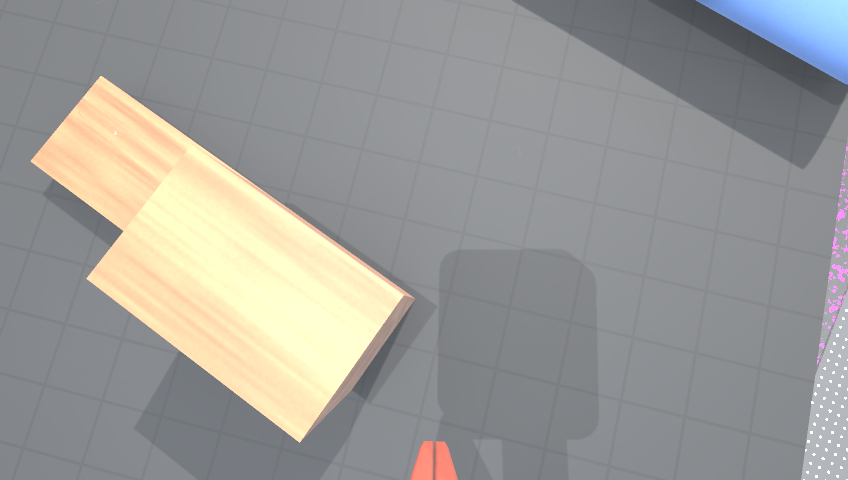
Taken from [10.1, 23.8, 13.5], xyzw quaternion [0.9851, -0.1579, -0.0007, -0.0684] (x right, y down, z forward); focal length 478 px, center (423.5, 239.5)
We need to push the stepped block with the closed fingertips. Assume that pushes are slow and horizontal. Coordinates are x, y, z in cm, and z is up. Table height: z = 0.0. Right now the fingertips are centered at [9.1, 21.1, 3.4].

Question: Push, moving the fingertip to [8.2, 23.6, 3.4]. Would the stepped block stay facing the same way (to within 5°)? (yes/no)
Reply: yes

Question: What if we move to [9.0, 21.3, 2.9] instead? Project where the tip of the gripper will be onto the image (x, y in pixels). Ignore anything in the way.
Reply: [425, 430]

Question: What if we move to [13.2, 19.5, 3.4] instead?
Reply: [650, 462]

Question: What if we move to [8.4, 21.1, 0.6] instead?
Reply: [404, 423]

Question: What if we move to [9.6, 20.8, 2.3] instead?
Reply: [458, 437]
